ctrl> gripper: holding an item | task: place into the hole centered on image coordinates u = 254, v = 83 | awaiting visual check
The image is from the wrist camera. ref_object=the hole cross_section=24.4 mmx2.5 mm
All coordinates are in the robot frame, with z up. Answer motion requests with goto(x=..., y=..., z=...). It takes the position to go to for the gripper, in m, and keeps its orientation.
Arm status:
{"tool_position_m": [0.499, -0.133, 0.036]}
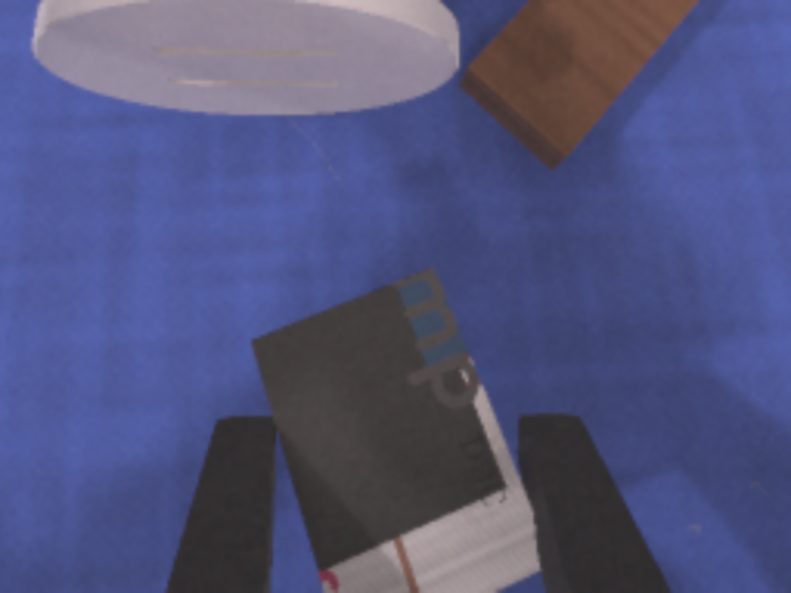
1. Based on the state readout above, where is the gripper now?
[0.499, -0.133, 0.036]
